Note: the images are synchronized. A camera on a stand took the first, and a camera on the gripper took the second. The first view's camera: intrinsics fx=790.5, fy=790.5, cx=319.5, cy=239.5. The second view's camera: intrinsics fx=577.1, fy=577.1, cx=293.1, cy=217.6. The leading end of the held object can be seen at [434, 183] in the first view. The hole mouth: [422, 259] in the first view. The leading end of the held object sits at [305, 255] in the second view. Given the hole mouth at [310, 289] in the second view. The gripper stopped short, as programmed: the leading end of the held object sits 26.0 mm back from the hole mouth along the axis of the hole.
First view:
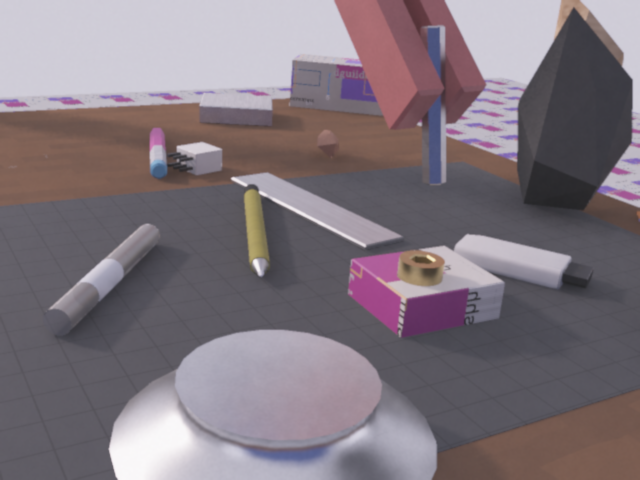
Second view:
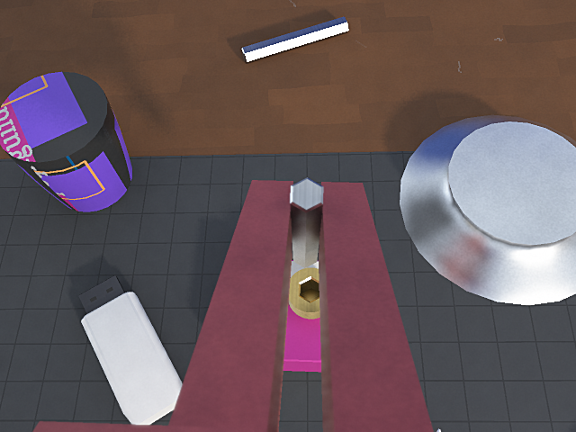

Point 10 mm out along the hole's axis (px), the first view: [425, 230]
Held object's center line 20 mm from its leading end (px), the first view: [433, 120]
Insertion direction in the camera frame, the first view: [-0.07, 0.93, 0.36]
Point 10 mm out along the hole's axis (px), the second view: [309, 277]
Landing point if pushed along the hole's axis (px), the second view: [307, 288]
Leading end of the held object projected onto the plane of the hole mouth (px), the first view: [424, 258]

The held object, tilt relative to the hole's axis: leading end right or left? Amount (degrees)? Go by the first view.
8° right

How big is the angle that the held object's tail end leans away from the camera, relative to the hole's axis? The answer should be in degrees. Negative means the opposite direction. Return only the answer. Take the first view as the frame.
6
